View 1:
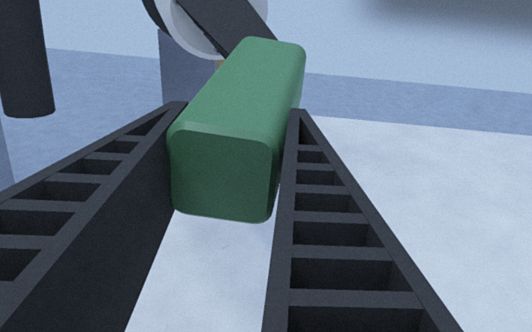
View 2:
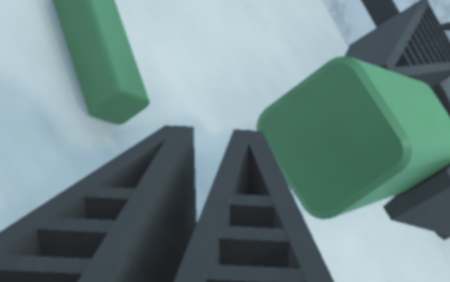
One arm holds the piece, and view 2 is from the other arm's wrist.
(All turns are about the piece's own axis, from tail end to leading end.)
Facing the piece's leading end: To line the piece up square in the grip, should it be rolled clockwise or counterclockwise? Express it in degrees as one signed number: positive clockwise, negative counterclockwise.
4
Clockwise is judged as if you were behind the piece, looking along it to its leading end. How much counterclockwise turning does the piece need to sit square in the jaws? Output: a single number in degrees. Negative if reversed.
4
